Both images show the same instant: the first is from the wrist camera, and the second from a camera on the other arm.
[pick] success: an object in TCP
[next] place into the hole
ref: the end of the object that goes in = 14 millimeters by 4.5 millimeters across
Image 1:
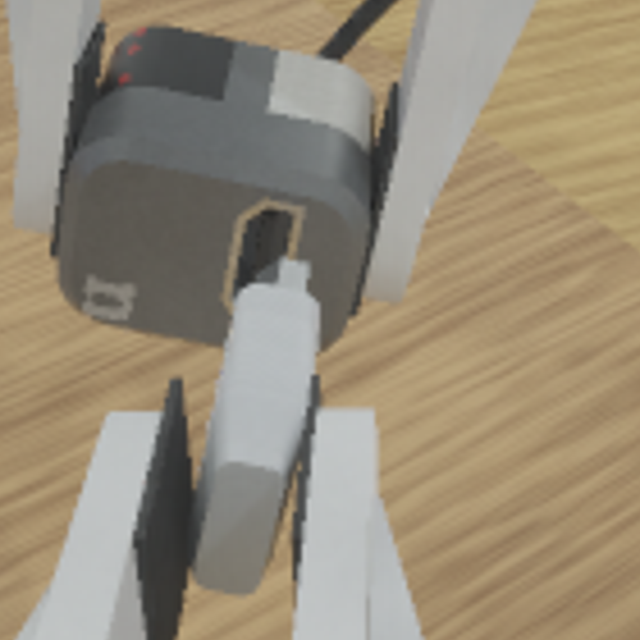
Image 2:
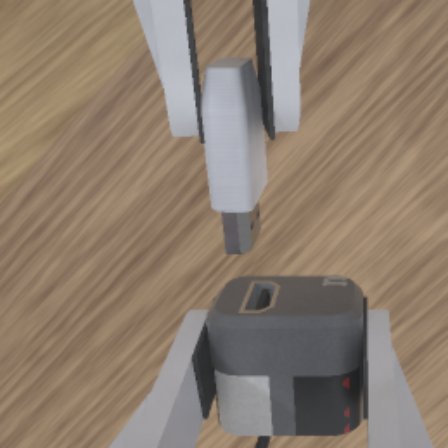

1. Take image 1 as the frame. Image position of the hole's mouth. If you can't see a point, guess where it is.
(260, 265)

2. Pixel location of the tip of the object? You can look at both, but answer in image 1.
(271, 319)

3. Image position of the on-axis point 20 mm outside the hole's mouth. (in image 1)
(241, 381)

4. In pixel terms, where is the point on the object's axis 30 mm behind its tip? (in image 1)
(241, 509)

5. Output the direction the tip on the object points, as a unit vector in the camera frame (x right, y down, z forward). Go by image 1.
[0.03, -0.56, 0.83]

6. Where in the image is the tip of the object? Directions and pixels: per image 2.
(245, 240)

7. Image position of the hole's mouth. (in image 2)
(261, 296)

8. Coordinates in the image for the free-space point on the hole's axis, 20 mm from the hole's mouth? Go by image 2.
(254, 202)

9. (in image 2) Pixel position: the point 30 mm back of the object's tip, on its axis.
(230, 79)

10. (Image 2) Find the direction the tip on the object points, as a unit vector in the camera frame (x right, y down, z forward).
[-0.01, 0.88, 0.47]

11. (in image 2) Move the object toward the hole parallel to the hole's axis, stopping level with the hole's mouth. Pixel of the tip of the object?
(250, 302)

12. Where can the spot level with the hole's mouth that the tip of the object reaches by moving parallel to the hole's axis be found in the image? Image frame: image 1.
(282, 244)

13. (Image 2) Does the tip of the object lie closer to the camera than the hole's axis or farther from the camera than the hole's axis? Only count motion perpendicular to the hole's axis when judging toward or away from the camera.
Closer

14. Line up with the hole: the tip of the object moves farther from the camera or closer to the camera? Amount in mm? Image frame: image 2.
Farther, 3 mm

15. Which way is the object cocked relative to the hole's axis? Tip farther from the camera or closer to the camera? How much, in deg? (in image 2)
Farther, 4°

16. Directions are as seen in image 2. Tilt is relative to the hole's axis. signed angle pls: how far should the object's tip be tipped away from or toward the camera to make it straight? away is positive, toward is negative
-4°

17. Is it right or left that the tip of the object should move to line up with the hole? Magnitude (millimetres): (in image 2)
Right, 2 mm

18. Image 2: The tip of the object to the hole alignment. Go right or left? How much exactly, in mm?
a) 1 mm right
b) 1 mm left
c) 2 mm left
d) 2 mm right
d
